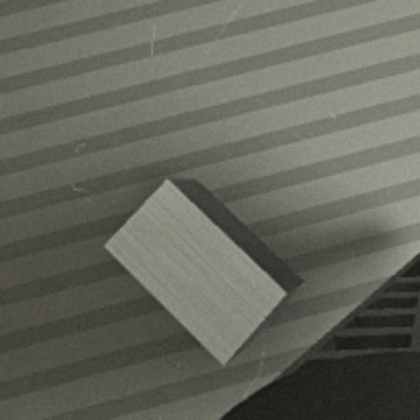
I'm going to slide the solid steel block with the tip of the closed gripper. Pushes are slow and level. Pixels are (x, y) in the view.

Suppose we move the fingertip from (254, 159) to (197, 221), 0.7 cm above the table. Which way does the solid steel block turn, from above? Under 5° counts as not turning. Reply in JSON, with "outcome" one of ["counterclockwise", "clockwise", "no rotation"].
{"outcome": "counterclockwise"}
